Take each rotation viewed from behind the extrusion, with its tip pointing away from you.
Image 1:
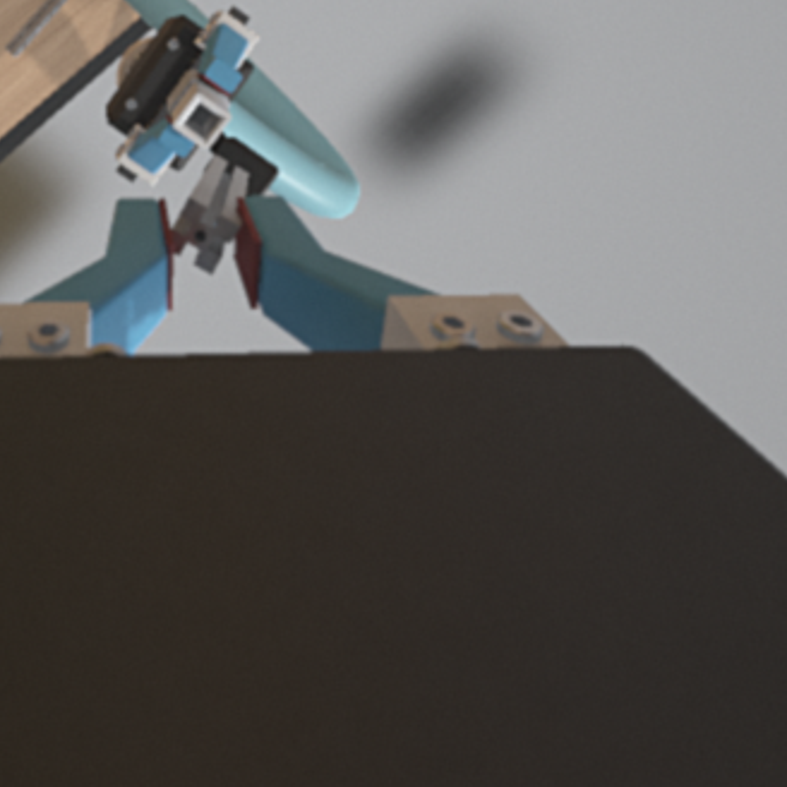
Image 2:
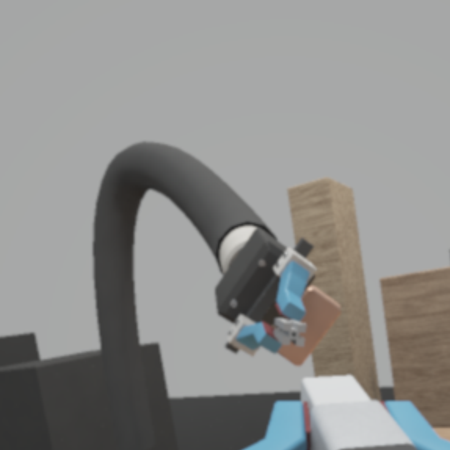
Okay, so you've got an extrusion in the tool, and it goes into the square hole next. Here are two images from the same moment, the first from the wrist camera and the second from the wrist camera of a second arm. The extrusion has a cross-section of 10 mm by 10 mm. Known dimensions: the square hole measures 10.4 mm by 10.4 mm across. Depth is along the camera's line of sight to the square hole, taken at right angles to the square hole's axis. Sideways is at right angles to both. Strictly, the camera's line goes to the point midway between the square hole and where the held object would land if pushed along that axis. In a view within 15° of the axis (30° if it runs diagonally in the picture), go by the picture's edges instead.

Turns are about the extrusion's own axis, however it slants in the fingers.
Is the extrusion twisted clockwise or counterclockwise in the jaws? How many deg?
29° clockwise

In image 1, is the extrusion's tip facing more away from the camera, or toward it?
Away
